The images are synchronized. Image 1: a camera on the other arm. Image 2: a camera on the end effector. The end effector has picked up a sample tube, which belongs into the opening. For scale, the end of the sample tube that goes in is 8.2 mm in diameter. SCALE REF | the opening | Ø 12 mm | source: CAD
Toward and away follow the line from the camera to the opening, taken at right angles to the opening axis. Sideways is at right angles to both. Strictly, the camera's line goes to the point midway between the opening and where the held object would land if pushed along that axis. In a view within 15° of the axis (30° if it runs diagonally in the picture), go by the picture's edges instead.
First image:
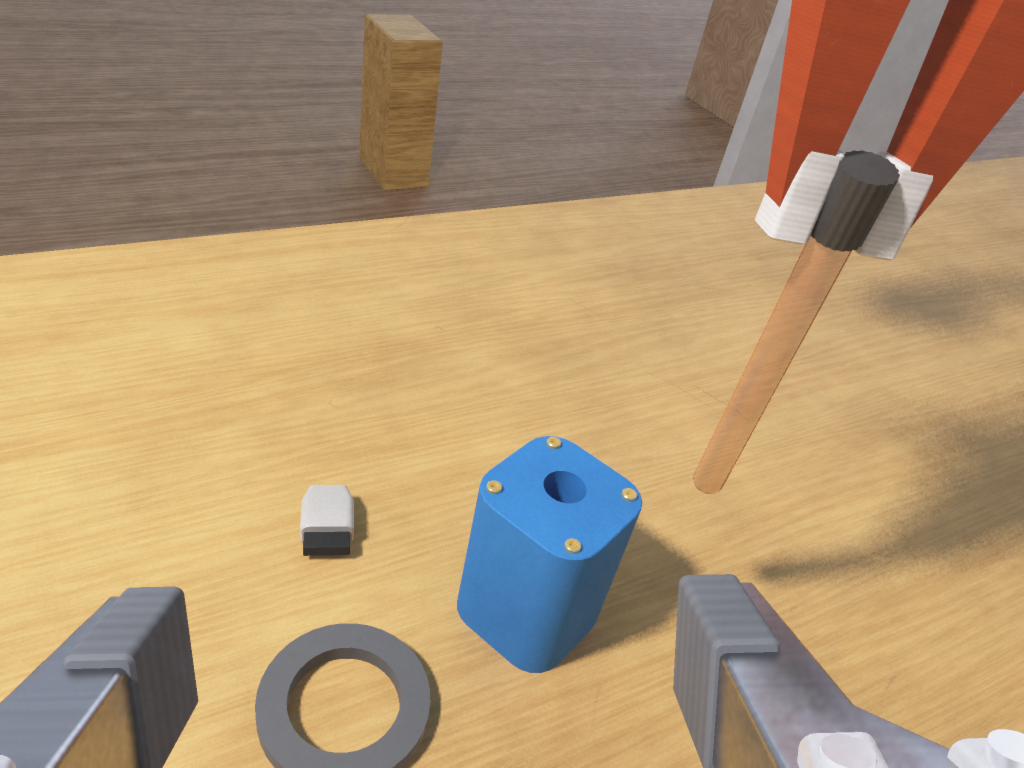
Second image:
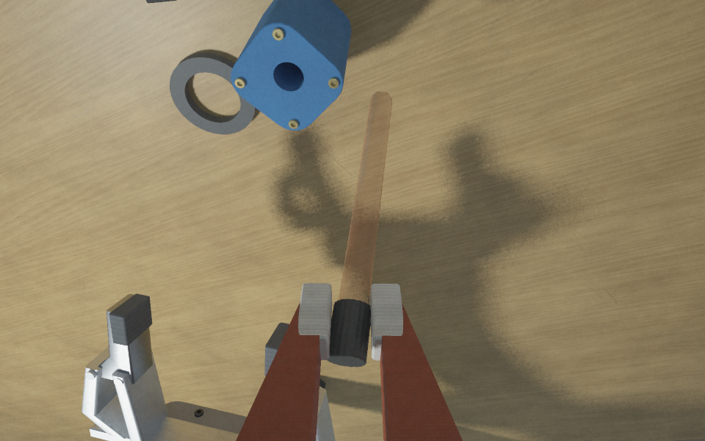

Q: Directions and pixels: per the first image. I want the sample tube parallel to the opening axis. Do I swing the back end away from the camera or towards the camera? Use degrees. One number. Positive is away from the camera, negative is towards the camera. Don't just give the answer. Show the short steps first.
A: If it were straight, the sample tube would be seen about 49° from end-on
It's seen about 38° from end-on
Its back end leans 49 - 38 = 11° towards the camera, so its tip points away from the camera
Final answer: 11
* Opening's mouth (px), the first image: (565, 486)
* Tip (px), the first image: (707, 482)
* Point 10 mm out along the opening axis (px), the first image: (572, 460)
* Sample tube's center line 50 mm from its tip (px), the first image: (772, 355)
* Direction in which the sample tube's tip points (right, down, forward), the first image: [-0.08, 0.63, 0.77]
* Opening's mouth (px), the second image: (288, 77)
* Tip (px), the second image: (381, 99)
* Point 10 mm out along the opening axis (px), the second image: (284, 89)
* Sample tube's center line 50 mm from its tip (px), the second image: (366, 205)
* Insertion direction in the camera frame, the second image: [0.05, -0.72, 0.69]
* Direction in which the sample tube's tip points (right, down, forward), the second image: [0.13, -0.83, 0.55]
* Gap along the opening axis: 9.2 mm
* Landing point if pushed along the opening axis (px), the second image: (381, 87)
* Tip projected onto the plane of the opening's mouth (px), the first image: (696, 505)
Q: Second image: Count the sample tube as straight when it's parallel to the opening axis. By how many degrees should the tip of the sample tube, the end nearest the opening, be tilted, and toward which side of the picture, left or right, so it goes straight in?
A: 2° to the left
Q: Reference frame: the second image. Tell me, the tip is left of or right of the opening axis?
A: Right
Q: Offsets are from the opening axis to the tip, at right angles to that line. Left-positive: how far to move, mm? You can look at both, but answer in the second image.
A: 36.5 mm
